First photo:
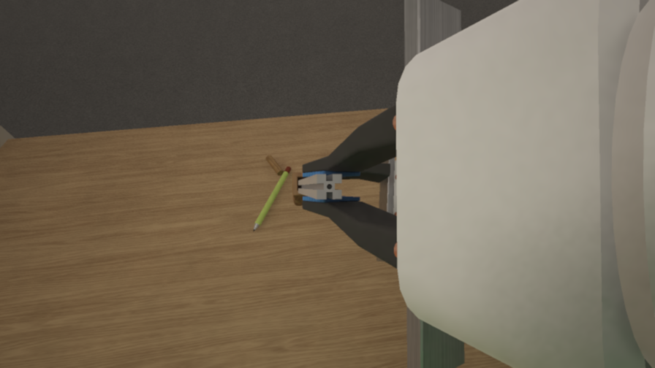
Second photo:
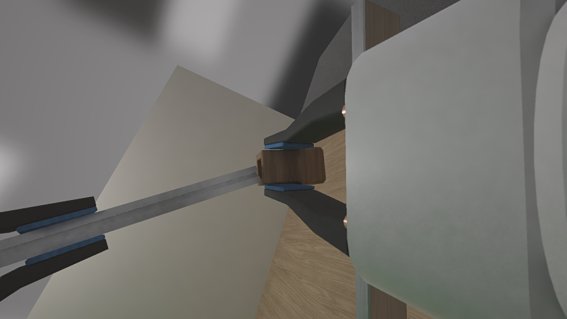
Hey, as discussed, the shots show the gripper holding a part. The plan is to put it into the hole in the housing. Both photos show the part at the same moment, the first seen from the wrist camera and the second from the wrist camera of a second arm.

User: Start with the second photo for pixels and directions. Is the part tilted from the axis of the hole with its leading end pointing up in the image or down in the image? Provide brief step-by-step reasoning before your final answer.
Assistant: Leading end at (255, 174)
50 mm back along its center line: (166, 202)
If it were straight, that would be at (163, 178)
The difference has a component of 23.2 px down in the image
At about 1.93 px/mm, that's 23.2 / 1.93 = 12.0 mm
Its back end leans asin(12.0 / 50) = 14° that way, so its leading end points up in the image
=> up
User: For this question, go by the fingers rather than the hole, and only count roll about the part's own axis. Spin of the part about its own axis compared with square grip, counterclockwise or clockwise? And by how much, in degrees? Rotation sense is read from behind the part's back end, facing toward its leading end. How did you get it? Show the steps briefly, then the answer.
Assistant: Across its leading end, its midline runs from (253, 166) to (258, 182)
Square in the fingers, that would run from (253, 166) to (258, 182)
So it's rolled about 0°
=> 0°
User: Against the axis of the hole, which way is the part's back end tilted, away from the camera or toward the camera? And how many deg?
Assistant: 9° toward
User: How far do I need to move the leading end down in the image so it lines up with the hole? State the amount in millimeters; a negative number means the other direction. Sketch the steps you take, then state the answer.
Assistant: Leading end at (255, 174), hole at (259, 168)
Gap along the axis ≈ 2.3 mm
Pushed straight in, it lands at (259, 174)
Its miss has a component of 5.8 px down in the image
Scale that way ≈ 1.66 px/mm
Offset = 5.8 / 1.66 = 3.5 mm
=> -3.5
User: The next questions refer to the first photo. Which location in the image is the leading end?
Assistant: (304, 186)
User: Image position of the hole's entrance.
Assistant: (304, 183)
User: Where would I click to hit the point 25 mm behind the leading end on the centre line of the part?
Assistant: (307, 186)
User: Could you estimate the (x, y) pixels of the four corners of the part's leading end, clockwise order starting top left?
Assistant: (298, 180), (310, 180), (310, 192), (298, 193)
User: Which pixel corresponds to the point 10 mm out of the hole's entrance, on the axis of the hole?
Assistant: (303, 180)
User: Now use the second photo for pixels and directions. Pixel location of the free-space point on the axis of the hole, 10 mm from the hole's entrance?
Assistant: (242, 169)
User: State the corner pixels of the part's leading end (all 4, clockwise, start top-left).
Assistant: (251, 168), (256, 165), (261, 181), (255, 183)
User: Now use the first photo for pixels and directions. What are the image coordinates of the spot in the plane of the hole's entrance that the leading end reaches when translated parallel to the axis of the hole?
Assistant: (304, 187)
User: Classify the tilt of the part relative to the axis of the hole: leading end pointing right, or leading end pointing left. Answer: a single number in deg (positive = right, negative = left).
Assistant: -5
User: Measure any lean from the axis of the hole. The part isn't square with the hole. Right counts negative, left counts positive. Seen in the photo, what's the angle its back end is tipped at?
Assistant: -5°
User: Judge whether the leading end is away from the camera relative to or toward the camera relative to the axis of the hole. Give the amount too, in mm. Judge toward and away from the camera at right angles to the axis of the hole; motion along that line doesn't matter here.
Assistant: 3.5 mm toward
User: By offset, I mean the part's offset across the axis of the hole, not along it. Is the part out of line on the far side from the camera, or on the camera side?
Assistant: On the camera side, 3.5 mm.
